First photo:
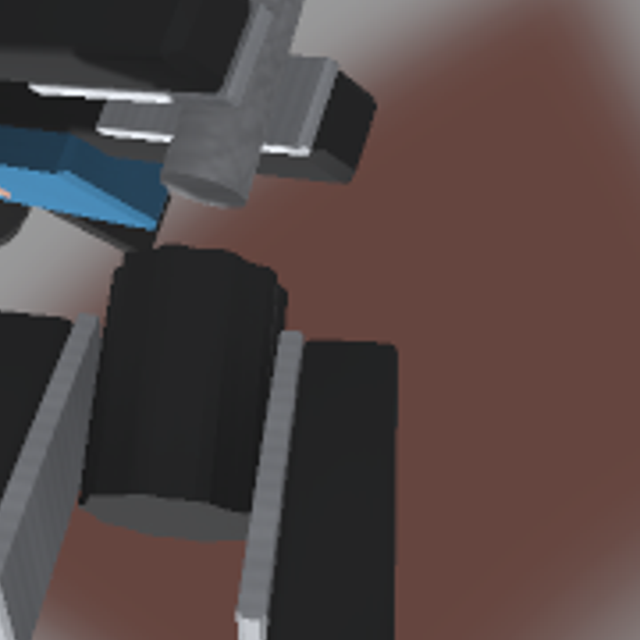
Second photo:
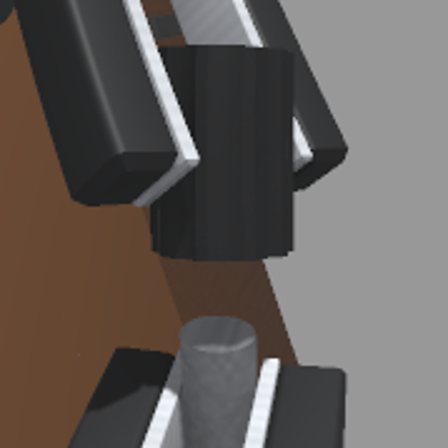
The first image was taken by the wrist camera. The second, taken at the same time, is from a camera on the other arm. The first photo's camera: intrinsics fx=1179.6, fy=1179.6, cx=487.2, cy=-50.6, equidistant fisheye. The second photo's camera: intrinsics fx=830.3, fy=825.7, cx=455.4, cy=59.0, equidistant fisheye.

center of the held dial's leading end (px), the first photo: (200, 283)
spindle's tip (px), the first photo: (202, 191)
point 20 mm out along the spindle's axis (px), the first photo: (148, 386)
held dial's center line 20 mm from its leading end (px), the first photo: (177, 487)
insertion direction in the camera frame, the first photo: [0.18, -0.84, 0.51]
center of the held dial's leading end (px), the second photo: (222, 250)
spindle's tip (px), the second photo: (217, 333)
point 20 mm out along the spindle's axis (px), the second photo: (215, 171)
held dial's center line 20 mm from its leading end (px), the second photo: (222, 77)
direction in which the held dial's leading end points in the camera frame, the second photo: [0.00, 1.00, -0.08]
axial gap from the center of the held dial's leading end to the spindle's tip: 0.94 cm
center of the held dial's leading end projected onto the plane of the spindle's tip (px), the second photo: (224, 321)
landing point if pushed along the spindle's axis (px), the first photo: (226, 192)

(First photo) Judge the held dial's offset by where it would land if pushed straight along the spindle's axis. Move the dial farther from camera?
Yes

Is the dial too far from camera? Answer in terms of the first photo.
No

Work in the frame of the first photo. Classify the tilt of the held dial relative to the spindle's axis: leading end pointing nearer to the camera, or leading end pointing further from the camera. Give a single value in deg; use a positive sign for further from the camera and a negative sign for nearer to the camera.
13.1

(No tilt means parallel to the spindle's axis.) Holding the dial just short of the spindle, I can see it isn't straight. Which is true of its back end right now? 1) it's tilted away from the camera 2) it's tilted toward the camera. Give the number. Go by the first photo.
2

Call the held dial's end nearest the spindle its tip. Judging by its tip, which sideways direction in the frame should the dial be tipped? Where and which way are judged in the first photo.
Right

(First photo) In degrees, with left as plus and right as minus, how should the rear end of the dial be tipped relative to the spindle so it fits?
+7.2°

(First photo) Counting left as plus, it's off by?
-2.2 mm

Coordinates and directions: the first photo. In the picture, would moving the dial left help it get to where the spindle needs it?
Yes

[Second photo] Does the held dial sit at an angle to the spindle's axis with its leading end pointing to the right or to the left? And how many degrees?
right, 0.7 deg

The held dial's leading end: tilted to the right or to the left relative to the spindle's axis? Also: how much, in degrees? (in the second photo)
right, 0.7 deg
